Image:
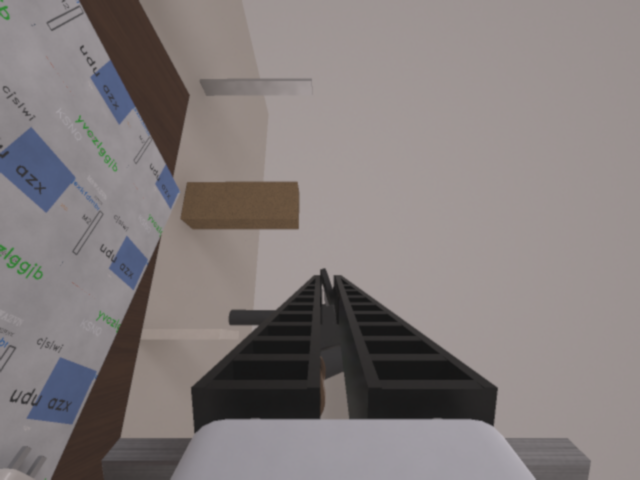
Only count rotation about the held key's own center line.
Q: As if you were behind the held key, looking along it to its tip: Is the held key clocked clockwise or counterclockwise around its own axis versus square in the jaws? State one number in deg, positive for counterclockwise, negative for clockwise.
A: 17

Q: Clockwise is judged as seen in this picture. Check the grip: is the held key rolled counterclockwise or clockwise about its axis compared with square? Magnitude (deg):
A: Counterclockwise, 17 deg

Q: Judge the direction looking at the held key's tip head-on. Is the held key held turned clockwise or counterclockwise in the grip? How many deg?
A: Clockwise, 17 deg
